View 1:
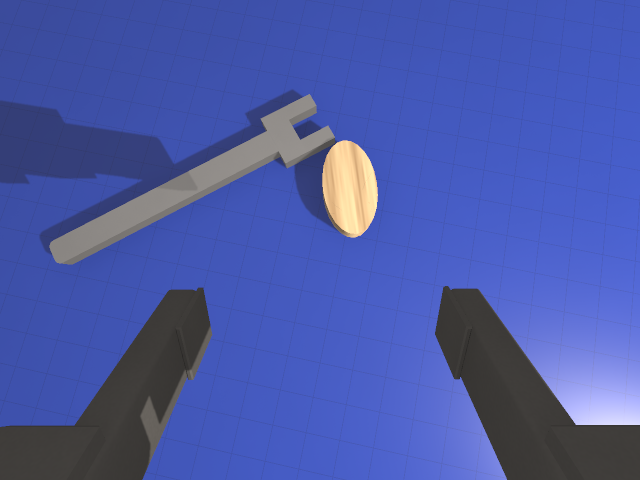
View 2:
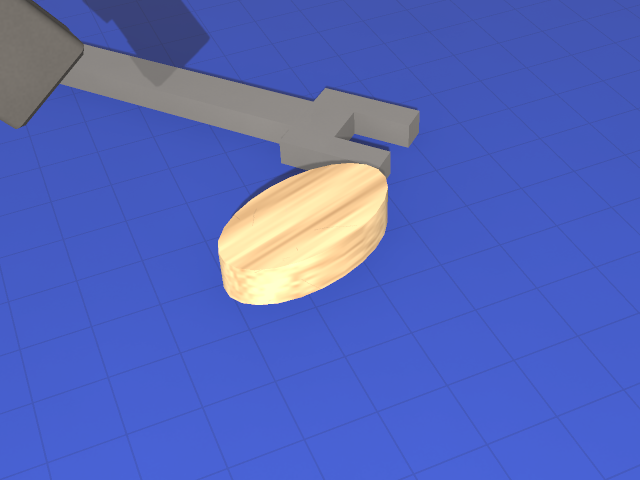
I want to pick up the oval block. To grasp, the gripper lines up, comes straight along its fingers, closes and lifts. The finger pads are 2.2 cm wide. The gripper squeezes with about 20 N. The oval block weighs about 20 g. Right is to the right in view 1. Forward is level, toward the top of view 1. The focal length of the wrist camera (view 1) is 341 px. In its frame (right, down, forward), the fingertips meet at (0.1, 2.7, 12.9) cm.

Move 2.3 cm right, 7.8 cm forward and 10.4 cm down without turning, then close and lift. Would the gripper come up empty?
No.

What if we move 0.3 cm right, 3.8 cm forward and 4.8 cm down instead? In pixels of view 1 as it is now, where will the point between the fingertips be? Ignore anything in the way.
(328, 233)

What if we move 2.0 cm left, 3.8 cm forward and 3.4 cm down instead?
(282, 228)
